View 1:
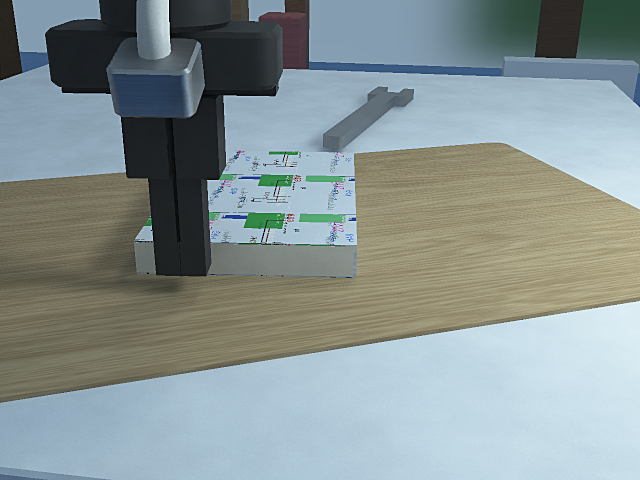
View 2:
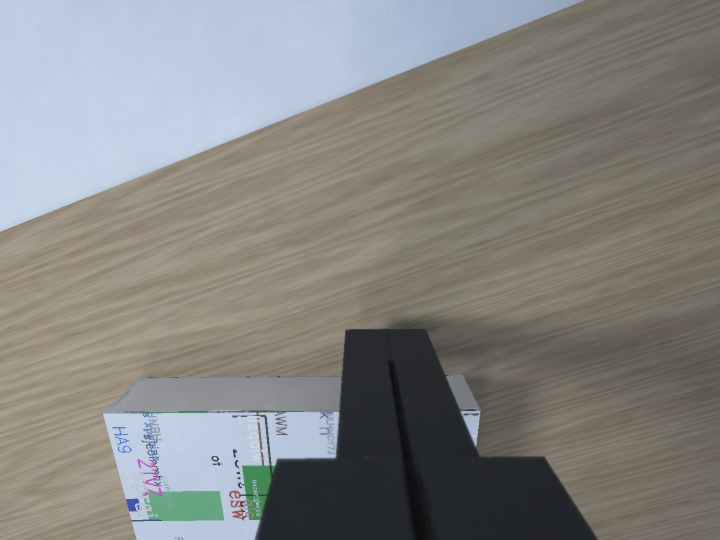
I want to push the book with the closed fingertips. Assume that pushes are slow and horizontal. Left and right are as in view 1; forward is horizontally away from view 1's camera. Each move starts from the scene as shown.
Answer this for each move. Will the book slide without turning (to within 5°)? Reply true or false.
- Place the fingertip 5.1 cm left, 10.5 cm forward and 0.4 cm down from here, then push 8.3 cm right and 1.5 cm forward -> true
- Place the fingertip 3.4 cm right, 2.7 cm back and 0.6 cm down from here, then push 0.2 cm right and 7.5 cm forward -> true
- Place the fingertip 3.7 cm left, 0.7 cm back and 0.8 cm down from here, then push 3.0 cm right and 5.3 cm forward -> true
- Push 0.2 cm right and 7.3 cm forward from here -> false
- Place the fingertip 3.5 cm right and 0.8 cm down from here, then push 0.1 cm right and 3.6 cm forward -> true
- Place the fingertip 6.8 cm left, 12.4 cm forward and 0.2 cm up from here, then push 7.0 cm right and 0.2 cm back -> true
